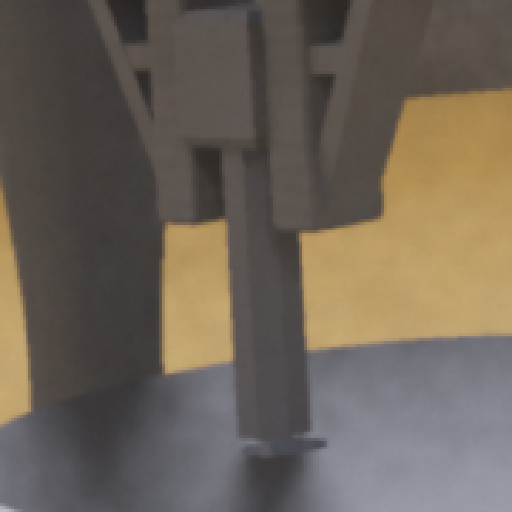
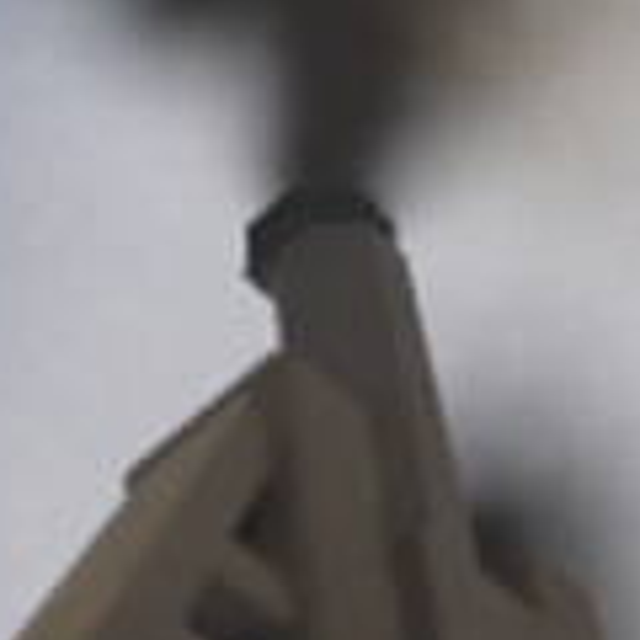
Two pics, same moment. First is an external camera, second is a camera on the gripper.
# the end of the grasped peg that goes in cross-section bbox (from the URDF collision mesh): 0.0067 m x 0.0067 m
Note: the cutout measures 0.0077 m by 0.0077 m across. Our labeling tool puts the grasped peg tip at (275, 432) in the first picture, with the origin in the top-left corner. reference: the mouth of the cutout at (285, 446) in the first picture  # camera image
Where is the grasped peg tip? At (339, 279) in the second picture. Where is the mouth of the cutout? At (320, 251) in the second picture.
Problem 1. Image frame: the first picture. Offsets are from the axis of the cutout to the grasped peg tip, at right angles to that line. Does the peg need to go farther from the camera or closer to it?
Closer to the camera, by 1 mm.

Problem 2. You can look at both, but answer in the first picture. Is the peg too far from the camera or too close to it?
Too far from the camera, by 1 mm.
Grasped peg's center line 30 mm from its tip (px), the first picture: (255, 103)
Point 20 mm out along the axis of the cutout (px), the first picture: (272, 226)
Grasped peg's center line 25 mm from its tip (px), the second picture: (400, 617)
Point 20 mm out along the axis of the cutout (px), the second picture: (364, 504)
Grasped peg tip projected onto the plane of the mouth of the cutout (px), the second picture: (336, 266)
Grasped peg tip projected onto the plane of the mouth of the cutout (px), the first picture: (276, 445)

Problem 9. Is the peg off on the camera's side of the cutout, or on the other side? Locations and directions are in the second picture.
the other side

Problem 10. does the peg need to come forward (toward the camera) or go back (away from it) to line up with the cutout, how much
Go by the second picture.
forward, 1 mm
